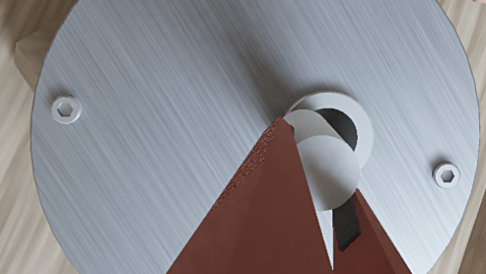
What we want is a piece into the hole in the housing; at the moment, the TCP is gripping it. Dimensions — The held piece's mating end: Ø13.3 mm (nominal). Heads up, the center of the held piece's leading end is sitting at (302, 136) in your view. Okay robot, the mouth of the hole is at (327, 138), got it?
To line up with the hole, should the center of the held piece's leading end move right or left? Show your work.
Tip at (302, 136), hole at (327, 138)
Gap along the axis ≈ 1.6 mm
Pushed straight in, it lands at (302, 135)
Its miss has a component of 25.2 px left
Scale that way ≈ 4.34 px/mm
Offset = 25.2 / 4.34 = 5.8 mm
Answer: right
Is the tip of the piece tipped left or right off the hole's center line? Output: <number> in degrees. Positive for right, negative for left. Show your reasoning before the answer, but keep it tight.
Tip at (302, 136)
30 mm back along its center line: (319, 169)
If it were straight, that would be at (319, 169)
The difference has a component of 0.0 px right
At about 5.37 px/mm, that's 0.0 / 5.37 = 0.0 mm
Its rear end leans asin(0.0 / 30) = 0° that way
Answer: 0
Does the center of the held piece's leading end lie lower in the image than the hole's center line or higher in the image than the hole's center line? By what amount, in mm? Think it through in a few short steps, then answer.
Tip at (302, 136), hole at (327, 138)
Gap along the axis ≈ 1.6 mm
Pushed straight in, it lands at (302, 135)
Its miss has a component of 3.7 px up in the image
Scale that way ≈ 4.29 px/mm
Offset = 3.7 / 4.29 = 0.9 mm
Answer: 0.9 mm higher
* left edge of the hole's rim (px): (296, 138)
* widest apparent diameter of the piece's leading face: 55 px
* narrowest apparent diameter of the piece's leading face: 53 px
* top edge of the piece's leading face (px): (302, 109)
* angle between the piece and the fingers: 6°
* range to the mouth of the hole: 16.6 cm
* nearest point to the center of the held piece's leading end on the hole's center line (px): (328, 139)
